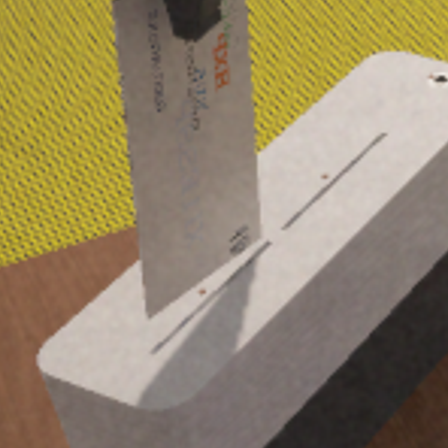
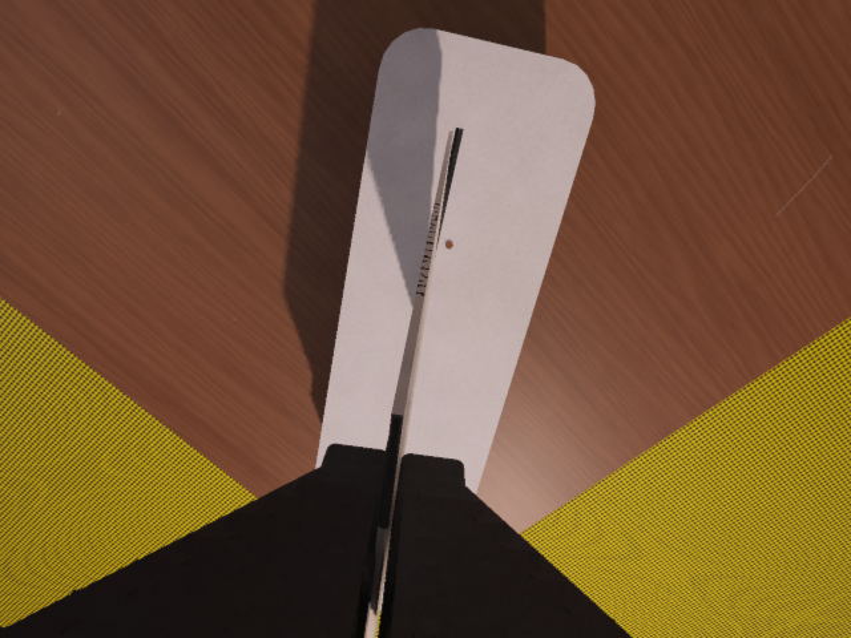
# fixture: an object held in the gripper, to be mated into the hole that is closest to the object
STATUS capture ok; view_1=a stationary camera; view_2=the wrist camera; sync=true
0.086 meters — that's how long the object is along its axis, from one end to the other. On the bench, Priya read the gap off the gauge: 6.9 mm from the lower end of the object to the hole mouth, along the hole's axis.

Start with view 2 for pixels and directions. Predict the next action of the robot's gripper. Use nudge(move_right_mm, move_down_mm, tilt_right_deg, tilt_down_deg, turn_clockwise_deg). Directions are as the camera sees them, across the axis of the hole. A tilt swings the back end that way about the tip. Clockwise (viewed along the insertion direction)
nudge(-0.1, 0.4, 3, -11, 4)
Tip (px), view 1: (206, 277)
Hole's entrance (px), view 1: (213, 295)
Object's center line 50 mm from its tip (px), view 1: (192, 106)
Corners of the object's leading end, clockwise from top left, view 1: (149, 316), (256, 239), (259, 240), (152, 317)
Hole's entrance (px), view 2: (434, 241)
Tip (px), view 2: (434, 246)
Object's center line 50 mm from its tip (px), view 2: (411, 380)
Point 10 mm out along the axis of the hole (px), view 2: (434, 251)
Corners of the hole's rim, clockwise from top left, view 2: (455, 129), (463, 131), (416, 337), (410, 336)
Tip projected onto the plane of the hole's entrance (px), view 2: (434, 240)
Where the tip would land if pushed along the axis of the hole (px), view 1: (212, 296)
